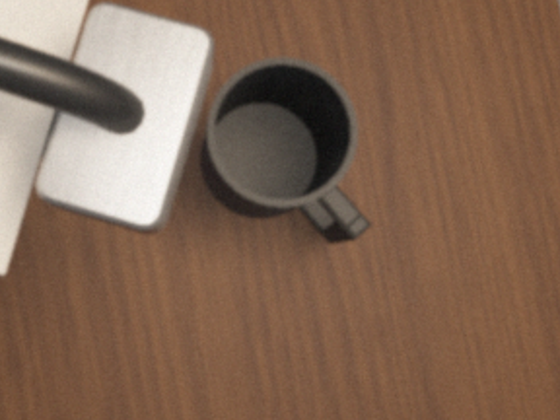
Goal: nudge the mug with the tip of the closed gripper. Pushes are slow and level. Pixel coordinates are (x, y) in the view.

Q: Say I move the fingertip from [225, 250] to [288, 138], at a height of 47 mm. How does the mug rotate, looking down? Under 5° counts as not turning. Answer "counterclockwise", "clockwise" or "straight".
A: straight
